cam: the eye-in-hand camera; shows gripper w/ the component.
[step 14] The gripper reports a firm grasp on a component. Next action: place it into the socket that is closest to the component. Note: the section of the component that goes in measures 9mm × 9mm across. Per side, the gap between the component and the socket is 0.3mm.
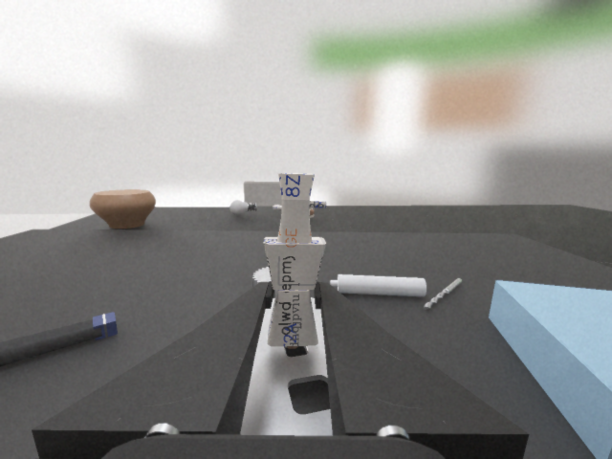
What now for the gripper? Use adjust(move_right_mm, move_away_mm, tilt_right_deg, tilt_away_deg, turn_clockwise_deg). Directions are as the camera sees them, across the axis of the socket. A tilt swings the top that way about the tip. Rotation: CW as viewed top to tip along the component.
adjust(1.8, 0.4, -1, 0, -10)

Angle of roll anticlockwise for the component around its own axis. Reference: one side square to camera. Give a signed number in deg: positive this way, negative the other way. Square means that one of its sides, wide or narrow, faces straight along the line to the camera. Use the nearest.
3

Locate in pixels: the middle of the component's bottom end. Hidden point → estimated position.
x=292, y=345

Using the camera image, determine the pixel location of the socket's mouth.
x=296, y=348

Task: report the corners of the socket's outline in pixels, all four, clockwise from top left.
x=283, y=343, x=303, y=340, x=309, y=353, x=287, y=357

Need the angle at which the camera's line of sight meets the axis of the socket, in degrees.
53

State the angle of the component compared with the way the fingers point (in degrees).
91

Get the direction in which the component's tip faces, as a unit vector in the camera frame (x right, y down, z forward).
[-0.03, 0.97, 0.23]

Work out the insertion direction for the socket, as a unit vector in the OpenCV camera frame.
[-0.02, 0.97, 0.24]

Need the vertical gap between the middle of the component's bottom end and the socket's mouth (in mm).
1.7

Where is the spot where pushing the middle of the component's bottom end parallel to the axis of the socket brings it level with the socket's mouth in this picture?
x=292, y=348
